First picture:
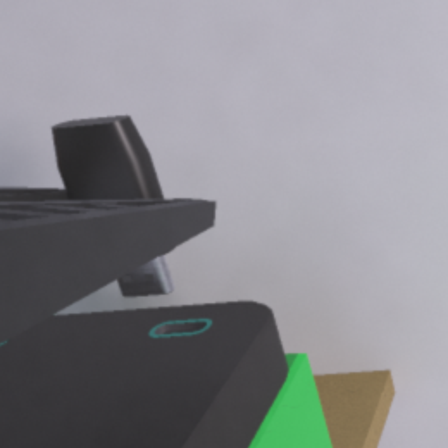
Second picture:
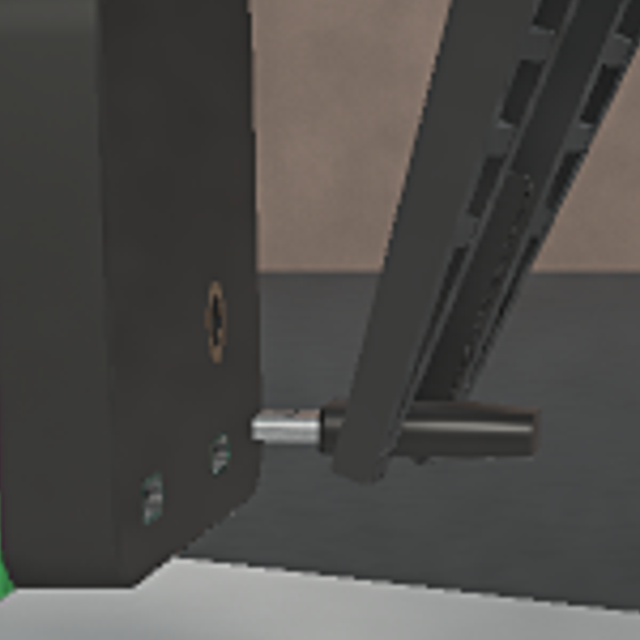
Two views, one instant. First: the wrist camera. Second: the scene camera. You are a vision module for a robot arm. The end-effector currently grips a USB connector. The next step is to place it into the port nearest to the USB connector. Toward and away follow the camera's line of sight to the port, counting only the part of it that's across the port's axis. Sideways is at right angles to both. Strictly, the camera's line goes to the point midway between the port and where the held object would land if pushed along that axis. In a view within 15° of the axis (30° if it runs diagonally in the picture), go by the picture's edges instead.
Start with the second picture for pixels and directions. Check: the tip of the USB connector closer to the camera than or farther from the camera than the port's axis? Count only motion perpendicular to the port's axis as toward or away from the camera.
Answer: Closer
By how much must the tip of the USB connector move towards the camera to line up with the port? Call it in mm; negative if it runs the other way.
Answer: -3.4
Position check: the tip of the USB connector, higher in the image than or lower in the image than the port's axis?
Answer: Higher
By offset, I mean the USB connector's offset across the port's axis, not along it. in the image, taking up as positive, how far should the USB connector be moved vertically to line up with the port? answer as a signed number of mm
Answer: -7.4 mm
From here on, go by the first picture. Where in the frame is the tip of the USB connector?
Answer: (149, 292)
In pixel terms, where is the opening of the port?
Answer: (180, 328)
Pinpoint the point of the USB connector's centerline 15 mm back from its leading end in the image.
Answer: (119, 205)
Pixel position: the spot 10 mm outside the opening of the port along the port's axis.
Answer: (163, 278)
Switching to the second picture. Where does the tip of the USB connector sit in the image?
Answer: (258, 425)
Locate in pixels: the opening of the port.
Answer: (152, 498)
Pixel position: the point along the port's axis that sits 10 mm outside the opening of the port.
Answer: (246, 497)
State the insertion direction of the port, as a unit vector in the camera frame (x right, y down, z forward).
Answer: [-0.97, 0.00, 0.22]
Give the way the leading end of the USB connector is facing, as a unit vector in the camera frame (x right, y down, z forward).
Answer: [-0.98, -0.04, 0.20]
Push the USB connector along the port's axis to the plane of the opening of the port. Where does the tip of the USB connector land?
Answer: (144, 426)
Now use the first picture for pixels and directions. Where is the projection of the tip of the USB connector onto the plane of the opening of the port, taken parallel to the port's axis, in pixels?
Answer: (171, 355)
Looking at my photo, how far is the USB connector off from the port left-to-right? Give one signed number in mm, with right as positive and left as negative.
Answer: -2.6 mm
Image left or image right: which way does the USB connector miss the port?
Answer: Image left
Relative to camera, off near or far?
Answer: Near
